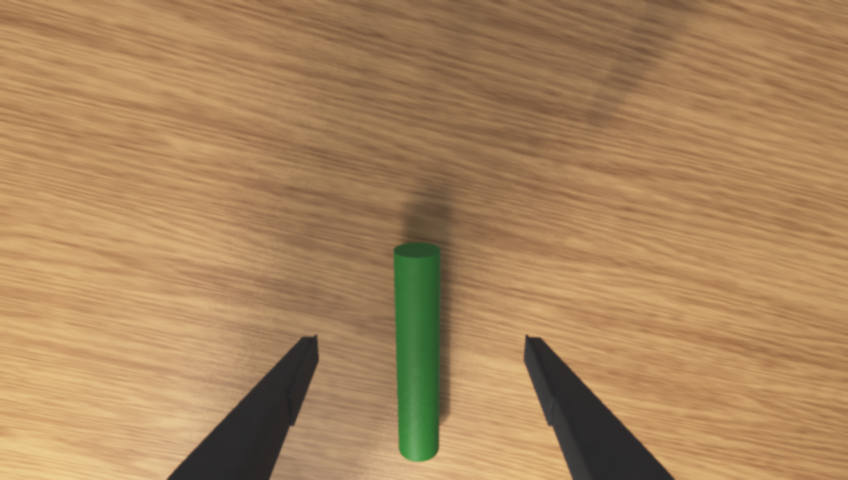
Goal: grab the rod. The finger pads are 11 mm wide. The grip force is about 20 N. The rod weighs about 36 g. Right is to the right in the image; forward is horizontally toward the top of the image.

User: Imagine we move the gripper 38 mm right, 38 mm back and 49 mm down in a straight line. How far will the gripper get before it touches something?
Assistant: About 65 mm
